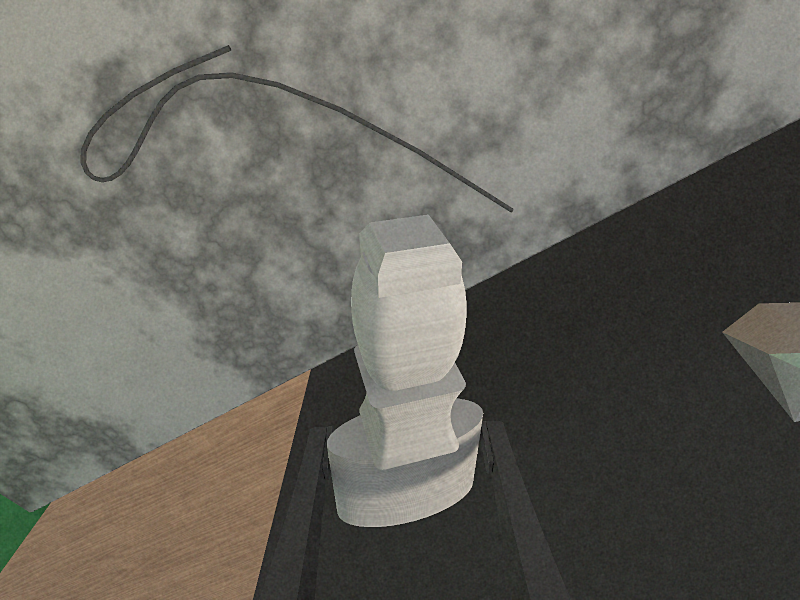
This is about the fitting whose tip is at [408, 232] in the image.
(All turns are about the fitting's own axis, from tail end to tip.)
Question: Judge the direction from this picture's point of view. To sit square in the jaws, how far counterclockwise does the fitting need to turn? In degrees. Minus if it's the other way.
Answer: -14.8
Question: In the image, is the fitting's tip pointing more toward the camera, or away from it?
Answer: Toward
